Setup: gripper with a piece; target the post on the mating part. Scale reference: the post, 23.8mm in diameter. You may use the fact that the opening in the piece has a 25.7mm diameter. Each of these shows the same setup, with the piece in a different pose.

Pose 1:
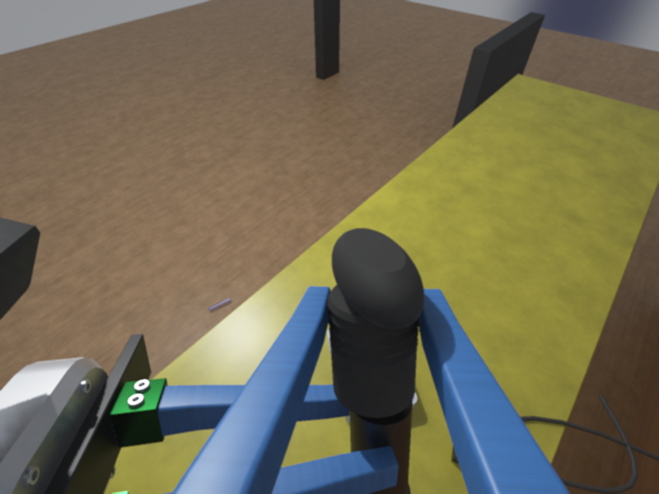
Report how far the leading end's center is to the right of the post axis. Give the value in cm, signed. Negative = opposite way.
-0.26
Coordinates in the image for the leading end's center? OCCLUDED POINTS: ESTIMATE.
(373, 385)
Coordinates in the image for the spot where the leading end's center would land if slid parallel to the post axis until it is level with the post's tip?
(373, 397)

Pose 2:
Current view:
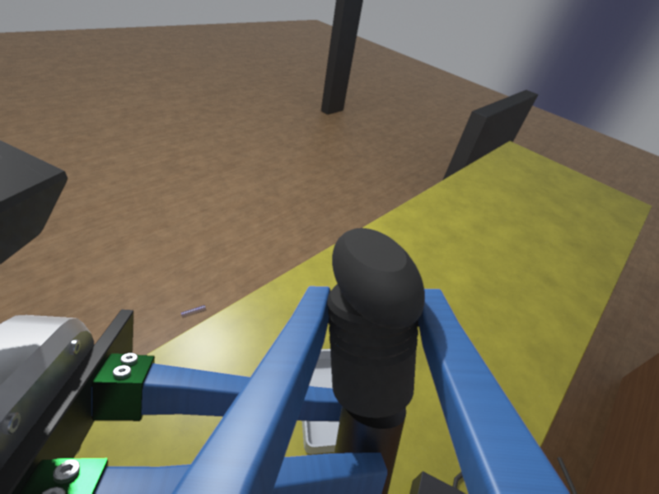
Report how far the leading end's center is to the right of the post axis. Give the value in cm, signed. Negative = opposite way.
-0.20
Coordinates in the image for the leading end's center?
(372, 385)
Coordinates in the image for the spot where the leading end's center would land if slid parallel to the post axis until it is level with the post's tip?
(369, 400)

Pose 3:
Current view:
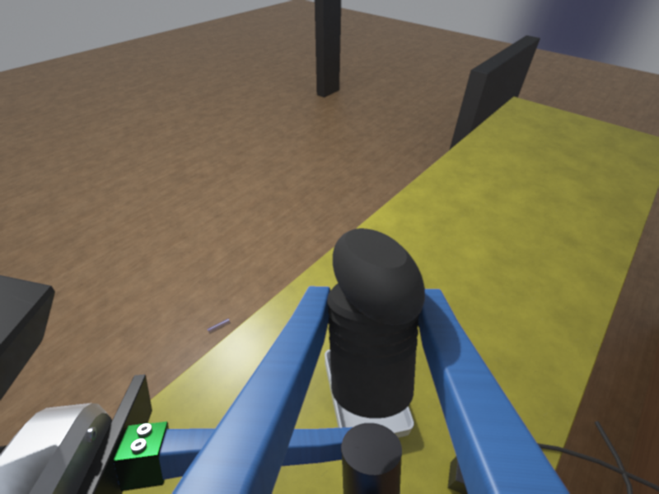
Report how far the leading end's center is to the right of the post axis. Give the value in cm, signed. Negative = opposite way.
+0.01
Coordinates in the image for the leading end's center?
(372, 386)
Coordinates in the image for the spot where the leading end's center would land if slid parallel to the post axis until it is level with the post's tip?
(371, 446)

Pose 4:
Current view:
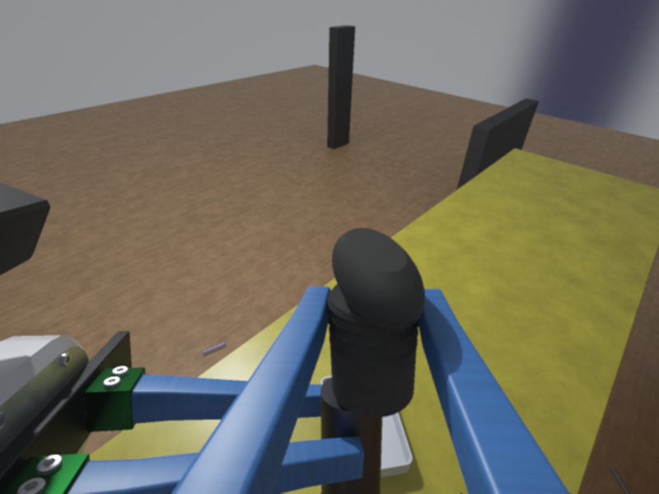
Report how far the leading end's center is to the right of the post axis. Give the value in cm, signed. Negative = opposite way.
+0.77
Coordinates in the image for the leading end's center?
(372, 385)
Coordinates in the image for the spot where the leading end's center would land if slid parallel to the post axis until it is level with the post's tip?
(372, 393)

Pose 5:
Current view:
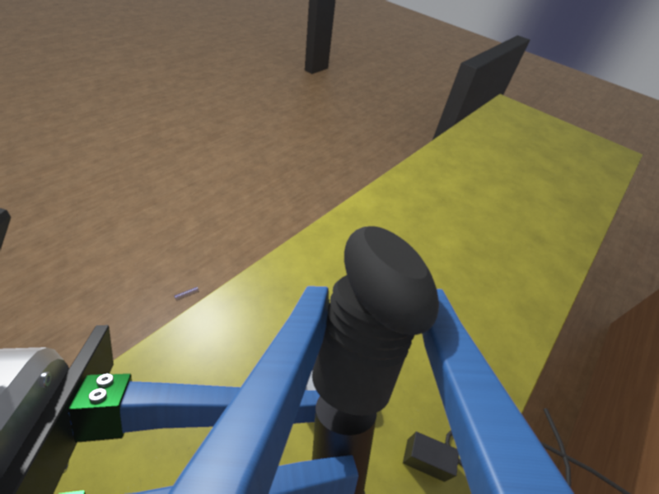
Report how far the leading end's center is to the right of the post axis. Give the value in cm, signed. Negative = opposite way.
+0.07
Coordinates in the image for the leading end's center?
(351, 381)
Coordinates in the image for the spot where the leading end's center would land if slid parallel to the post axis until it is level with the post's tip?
(348, 408)

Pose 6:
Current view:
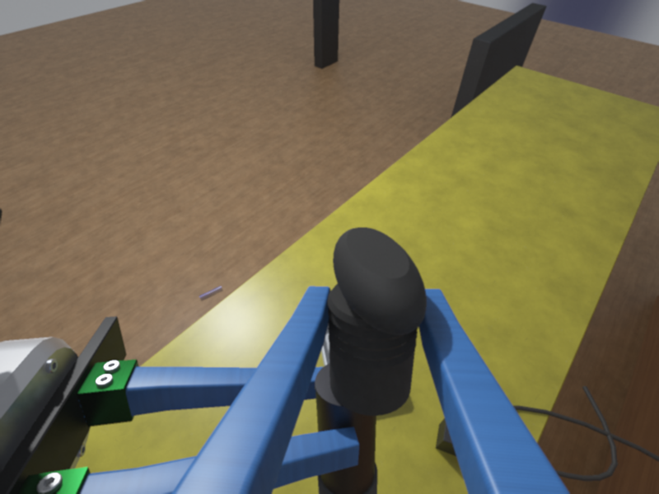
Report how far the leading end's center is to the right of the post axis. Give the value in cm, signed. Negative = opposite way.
+0.90
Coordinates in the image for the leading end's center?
(369, 382)
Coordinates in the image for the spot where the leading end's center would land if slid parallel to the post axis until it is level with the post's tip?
(369, 383)
